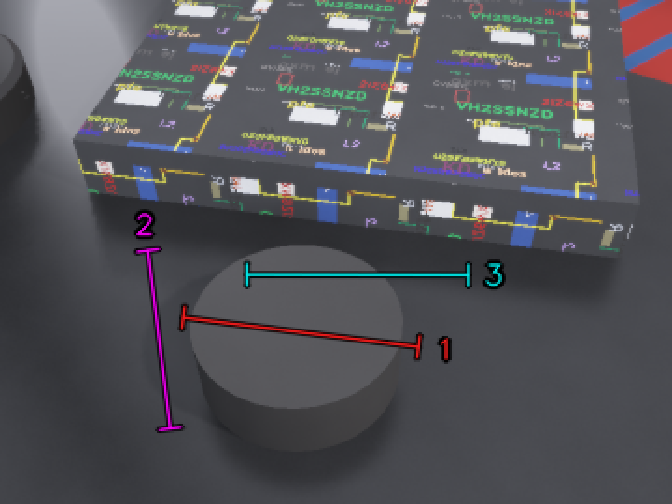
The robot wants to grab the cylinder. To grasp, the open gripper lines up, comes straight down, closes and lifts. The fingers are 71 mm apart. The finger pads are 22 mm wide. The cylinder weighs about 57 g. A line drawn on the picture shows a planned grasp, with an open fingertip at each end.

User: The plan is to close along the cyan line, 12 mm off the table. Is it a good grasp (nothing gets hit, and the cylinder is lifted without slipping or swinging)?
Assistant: No
